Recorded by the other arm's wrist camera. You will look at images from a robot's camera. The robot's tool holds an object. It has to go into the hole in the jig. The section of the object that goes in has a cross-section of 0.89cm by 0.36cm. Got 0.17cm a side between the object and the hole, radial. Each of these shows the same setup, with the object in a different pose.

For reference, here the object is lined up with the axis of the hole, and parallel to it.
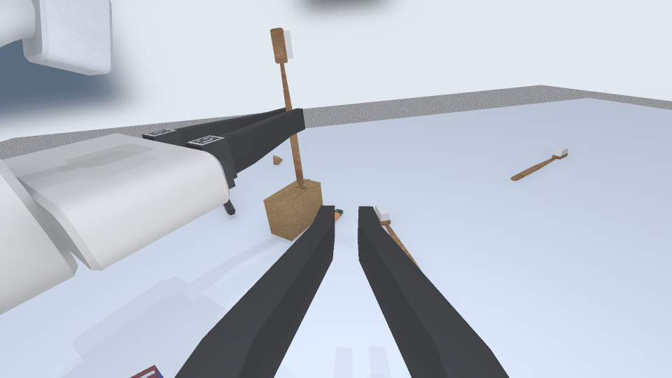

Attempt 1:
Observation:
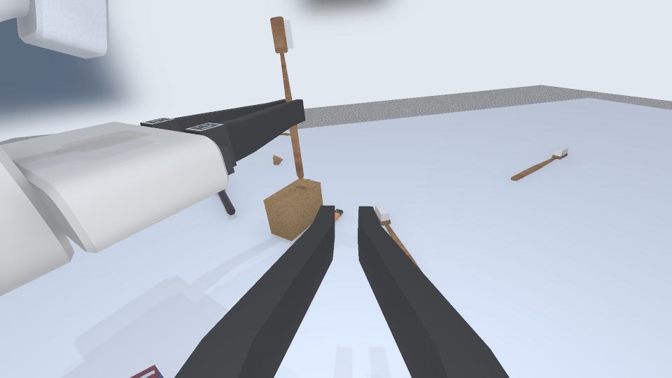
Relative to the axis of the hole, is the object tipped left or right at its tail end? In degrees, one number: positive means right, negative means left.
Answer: 0

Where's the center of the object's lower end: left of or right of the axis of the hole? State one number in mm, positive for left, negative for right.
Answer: -1.0

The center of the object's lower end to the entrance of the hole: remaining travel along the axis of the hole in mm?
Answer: 10.2 mm

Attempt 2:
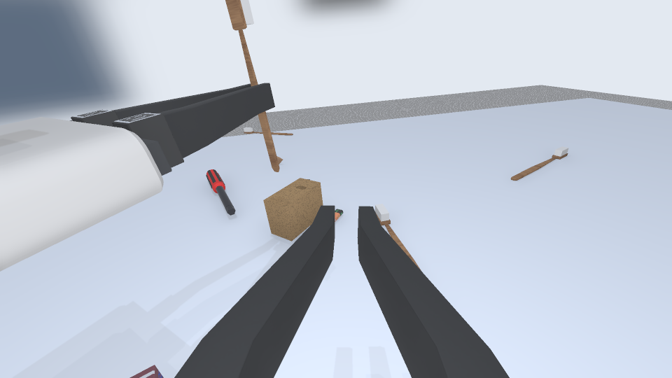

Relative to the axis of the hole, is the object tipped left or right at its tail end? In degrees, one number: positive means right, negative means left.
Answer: -3

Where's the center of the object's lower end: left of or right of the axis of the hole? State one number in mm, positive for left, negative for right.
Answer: 21.7

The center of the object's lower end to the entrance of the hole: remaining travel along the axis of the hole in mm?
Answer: 27.8 mm

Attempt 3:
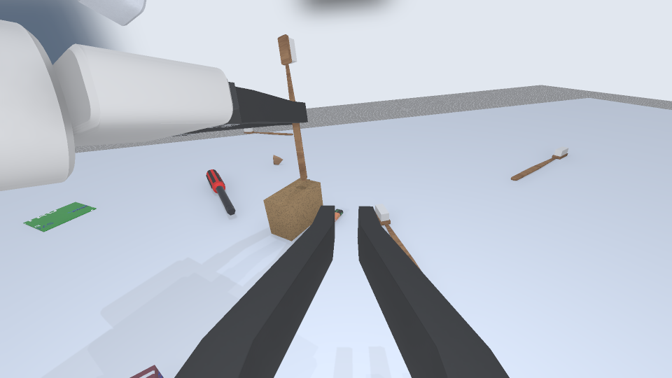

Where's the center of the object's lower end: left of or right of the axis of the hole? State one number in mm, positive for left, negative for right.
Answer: -4.3

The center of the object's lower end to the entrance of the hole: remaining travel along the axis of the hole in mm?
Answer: 5.7 mm

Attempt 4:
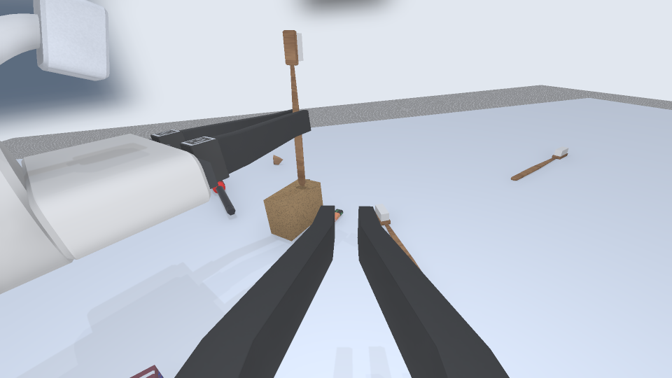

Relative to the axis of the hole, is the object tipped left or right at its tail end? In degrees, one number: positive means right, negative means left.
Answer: 4

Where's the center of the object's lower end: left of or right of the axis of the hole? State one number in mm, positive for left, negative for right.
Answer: -1.2

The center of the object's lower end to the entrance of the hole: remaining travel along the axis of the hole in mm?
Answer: 0.7 mm

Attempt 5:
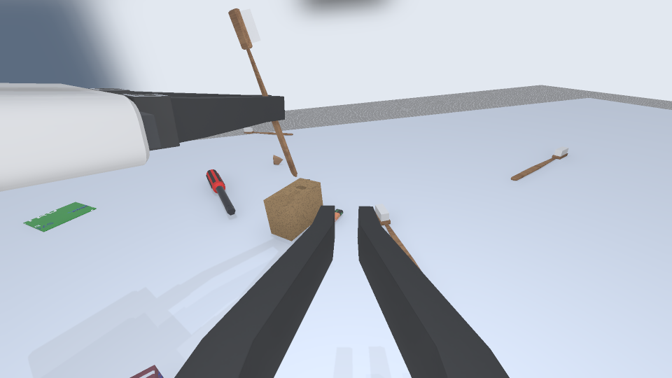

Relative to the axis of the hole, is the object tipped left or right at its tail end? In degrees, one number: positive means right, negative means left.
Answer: -10

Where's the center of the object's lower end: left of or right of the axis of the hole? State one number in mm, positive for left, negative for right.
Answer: 4.2

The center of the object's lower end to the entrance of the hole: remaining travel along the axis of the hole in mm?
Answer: 16.9 mm

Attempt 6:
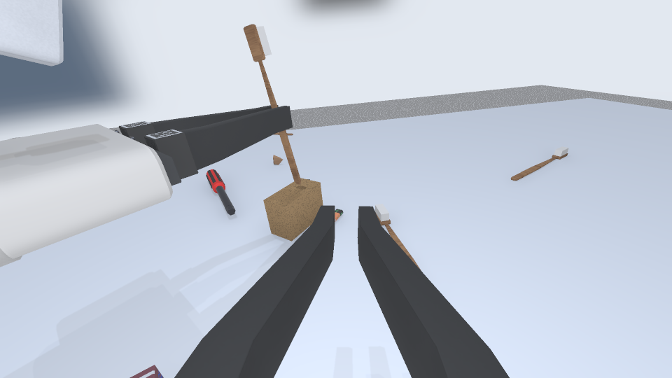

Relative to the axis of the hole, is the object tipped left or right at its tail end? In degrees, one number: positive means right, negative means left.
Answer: -7

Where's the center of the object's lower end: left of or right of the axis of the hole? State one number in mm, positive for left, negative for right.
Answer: 2.2

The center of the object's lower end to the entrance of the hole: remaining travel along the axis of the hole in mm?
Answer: 6.6 mm

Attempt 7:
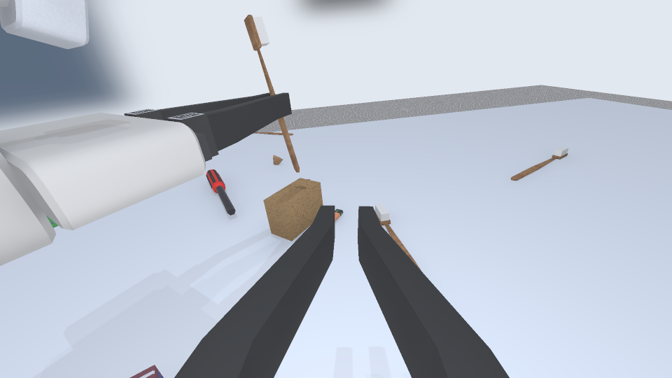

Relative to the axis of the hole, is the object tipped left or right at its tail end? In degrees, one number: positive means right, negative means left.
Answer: -9

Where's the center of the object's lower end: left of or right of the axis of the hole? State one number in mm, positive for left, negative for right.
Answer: 0.9

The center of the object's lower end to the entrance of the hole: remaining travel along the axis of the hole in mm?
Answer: 17.5 mm
